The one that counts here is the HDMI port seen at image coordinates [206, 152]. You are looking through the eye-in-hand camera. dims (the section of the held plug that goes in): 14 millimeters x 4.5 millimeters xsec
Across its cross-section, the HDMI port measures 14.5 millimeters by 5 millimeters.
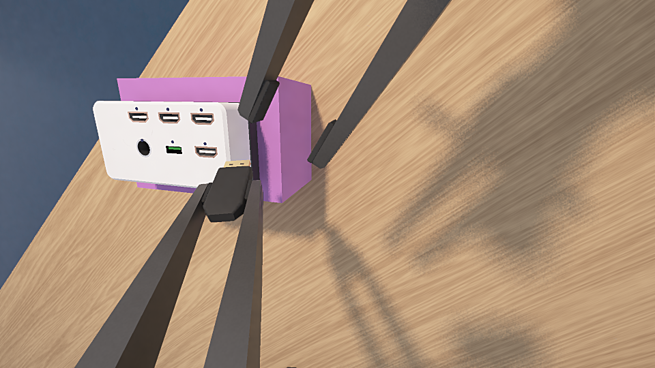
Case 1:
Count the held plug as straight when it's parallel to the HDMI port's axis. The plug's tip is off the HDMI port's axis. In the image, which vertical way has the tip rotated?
Up
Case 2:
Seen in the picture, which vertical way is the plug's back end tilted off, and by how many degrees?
Down, 26°
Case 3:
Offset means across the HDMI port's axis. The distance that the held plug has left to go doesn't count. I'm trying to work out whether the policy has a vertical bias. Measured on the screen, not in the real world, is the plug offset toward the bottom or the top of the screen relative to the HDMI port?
Bottom
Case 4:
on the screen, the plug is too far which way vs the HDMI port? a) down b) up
a
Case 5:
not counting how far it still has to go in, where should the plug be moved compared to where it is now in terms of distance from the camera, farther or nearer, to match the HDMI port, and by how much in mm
farther, 23.8 mm
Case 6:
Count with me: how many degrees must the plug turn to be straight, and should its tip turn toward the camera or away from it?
14 degrees, toward the camera.
